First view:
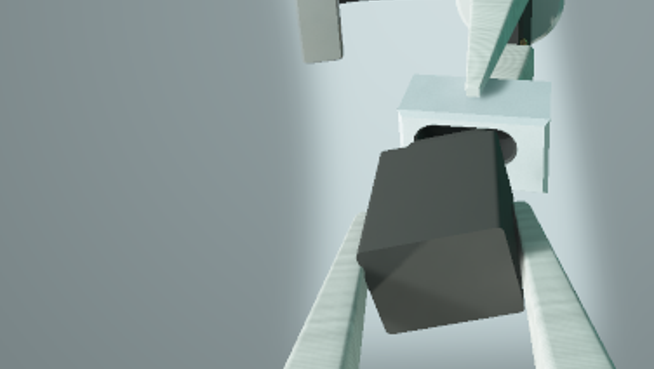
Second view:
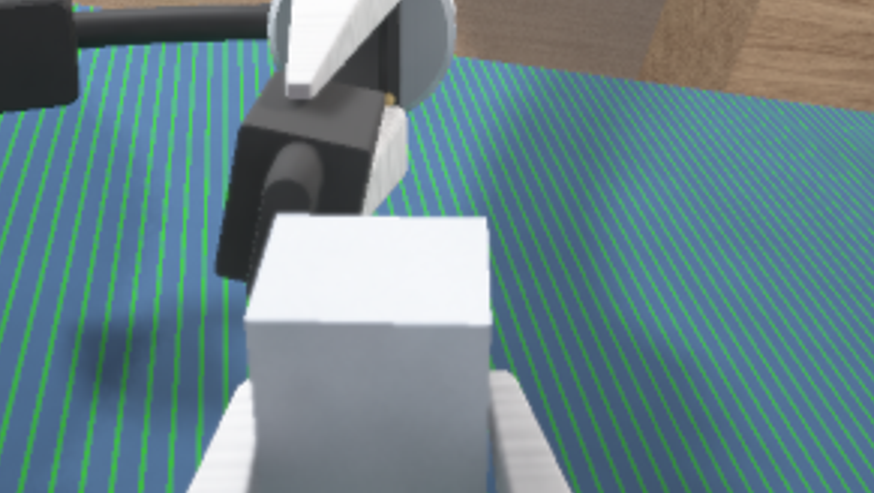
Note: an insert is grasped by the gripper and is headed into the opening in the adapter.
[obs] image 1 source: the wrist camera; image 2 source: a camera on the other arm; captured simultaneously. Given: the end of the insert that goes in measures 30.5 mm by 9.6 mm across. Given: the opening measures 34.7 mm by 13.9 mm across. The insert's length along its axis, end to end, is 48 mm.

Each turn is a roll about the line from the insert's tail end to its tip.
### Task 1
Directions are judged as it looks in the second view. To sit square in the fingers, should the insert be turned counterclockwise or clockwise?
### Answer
counterclockwise
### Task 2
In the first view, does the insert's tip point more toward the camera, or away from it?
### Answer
away
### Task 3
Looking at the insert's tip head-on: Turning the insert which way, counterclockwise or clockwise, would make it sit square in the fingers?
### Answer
counterclockwise
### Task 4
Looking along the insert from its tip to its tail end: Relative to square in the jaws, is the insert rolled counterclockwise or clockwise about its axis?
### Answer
clockwise
